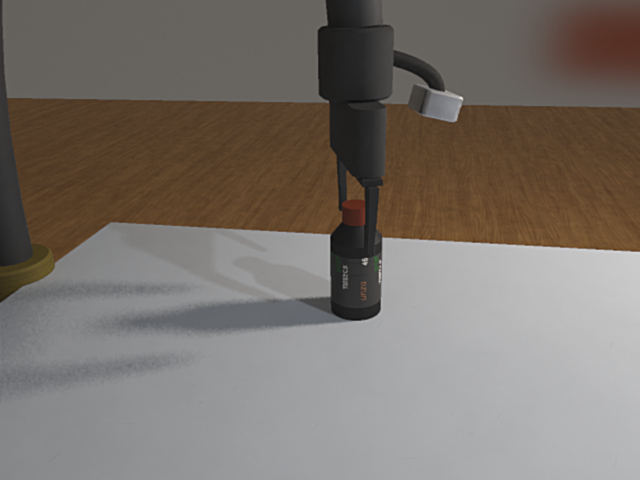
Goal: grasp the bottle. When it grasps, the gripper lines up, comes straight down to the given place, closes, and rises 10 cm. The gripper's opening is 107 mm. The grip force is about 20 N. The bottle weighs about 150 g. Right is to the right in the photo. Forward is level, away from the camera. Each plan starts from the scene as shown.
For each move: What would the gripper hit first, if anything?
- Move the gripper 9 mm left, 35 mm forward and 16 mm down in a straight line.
The bottle
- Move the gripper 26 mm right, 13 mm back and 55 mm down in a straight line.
The bottle
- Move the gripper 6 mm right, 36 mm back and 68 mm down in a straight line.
The bottle
